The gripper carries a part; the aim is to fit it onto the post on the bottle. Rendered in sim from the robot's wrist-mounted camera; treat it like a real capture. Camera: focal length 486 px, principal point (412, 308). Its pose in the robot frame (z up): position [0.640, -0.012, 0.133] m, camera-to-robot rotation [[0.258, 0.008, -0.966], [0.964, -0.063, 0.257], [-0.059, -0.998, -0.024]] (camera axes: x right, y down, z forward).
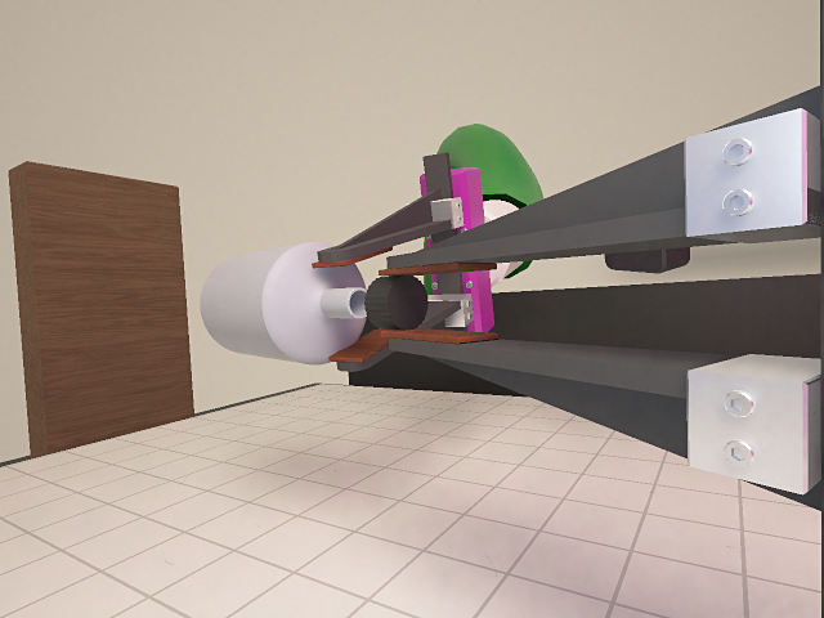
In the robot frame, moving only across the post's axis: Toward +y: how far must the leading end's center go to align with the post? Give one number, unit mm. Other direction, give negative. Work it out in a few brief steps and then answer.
Move toward the bottom of the picture ≈ 0.0 mm, along [0.00, -0.05, -1.00]
Move further from the camera ≈ 0.0 mm, along [-0.48, 0.88, -0.04]
y: 0.0 × -0.05 + 0.0 × 0.88 = 0.0 mm
Answer: 0.0

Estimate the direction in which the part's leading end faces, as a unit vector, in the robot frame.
[-0.88, -0.48, 0.03]

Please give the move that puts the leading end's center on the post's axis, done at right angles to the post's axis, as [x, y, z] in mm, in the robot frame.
[0.0, 0.0, 0.0]

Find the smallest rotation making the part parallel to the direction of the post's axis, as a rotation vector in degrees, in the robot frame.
[0, 0, 0]
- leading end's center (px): (385, 302)
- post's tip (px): (360, 303)
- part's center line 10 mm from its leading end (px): (403, 302)
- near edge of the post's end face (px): (347, 303)
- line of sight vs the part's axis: 40 deg
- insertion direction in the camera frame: [-0.69, 0.00, 0.73]
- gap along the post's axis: 15.6 mm
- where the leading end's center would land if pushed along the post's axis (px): (360, 303)
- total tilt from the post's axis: 0 deg
